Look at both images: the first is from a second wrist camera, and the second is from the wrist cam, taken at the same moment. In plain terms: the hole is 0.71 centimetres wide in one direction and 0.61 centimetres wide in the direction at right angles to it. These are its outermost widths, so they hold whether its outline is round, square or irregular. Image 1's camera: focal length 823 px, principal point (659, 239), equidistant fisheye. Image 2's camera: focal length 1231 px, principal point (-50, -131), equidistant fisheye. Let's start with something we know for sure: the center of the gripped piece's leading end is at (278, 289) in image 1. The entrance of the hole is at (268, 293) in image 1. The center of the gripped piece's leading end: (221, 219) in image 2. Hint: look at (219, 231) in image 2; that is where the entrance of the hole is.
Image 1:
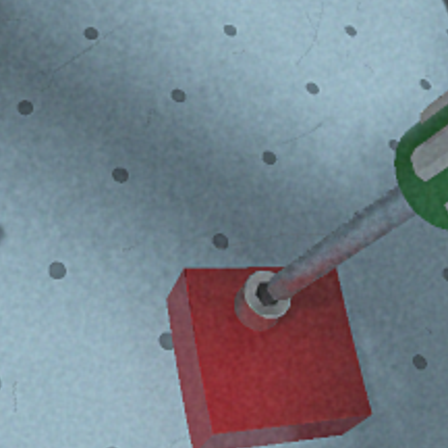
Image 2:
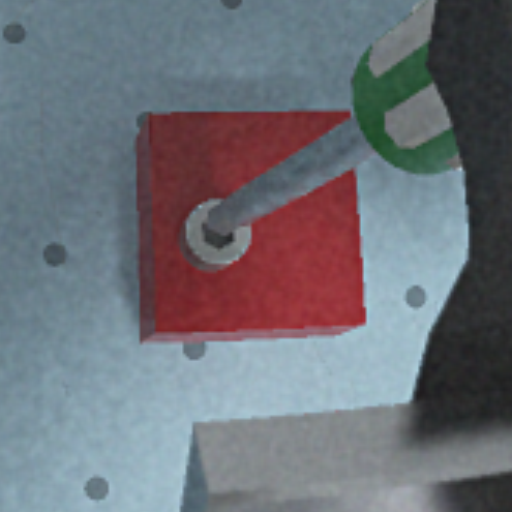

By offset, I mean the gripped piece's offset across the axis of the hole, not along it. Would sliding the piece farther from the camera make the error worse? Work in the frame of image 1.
Yes

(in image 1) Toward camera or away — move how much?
1.3 mm toward the camera.

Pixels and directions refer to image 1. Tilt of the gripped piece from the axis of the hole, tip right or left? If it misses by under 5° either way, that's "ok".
Left

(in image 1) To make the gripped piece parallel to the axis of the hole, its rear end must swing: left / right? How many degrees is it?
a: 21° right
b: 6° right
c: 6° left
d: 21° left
c
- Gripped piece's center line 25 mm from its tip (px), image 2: (271, 190)
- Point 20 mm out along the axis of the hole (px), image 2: (241, 210)
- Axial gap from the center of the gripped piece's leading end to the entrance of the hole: 2.6 mm

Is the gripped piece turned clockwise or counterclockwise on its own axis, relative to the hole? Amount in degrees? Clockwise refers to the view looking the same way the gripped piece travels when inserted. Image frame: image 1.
2° counterclockwise
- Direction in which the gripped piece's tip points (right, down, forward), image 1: [-0.73, 0.30, 0.62]
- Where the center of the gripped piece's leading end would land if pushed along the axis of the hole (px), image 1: (274, 293)
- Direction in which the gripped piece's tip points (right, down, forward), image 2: [-0.15, 0.45, 0.88]
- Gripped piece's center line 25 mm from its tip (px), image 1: (318, 260)

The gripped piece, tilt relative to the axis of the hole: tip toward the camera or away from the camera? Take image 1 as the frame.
Away

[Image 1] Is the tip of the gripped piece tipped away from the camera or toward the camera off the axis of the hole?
Away
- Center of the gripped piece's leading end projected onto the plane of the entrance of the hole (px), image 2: (218, 222)
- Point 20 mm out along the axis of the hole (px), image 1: (296, 259)
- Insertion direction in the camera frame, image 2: [0.01, 0.46, 0.89]
